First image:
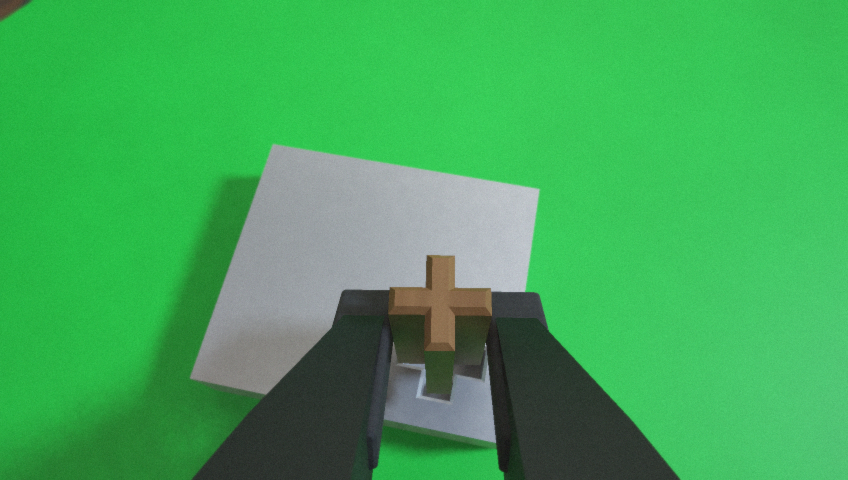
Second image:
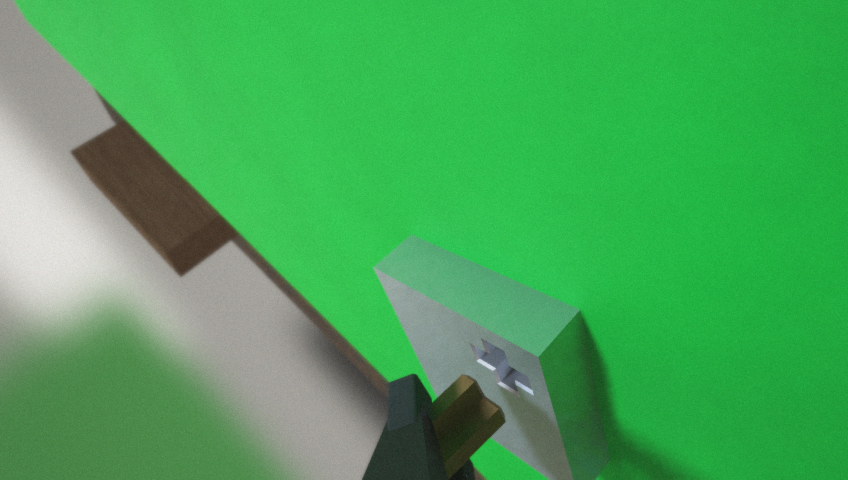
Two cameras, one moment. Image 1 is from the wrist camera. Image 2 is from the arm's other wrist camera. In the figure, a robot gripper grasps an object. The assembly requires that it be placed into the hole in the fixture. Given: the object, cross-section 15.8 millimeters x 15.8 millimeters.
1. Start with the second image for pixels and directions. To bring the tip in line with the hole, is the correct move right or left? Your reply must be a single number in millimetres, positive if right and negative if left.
-1.6
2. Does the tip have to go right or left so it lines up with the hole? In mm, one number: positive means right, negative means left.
-1.6
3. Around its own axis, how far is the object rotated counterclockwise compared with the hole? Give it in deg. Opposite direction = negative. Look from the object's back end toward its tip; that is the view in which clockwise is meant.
10
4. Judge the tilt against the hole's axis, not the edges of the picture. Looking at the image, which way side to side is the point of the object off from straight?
Right
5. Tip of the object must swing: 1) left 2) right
1
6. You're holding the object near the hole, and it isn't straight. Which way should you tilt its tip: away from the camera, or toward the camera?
away
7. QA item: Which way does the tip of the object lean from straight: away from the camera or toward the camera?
The tip leans 4° toward the camera.
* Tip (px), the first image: (439, 354)
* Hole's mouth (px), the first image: (442, 356)
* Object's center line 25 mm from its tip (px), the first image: (440, 306)
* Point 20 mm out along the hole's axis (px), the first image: (444, 332)
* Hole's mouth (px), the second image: (500, 368)
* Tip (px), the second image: (483, 397)
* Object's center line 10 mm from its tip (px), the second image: (453, 426)
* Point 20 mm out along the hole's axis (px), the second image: (445, 428)
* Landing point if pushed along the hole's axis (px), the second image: (506, 372)
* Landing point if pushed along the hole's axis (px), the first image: (439, 362)
